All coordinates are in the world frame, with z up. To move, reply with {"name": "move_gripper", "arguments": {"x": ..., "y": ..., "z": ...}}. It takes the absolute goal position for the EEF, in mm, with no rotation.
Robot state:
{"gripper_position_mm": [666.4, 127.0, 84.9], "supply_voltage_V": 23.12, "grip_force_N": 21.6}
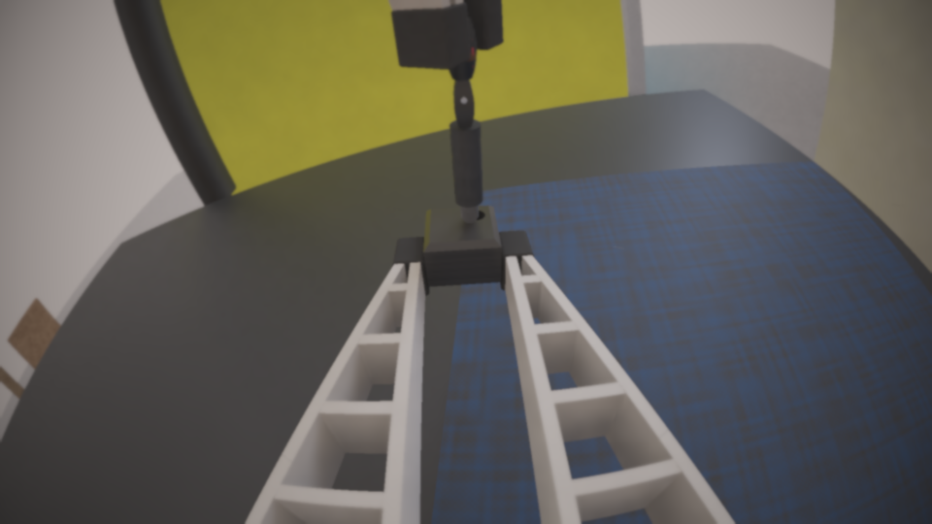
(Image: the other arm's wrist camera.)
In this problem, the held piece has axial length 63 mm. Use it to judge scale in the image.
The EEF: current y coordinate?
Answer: 127.0 mm

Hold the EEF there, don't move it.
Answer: {"name": "move_gripper", "arguments": {"x": 666.4, "y": 127.0, "z": 84.9}}

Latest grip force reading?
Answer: 21.6 N
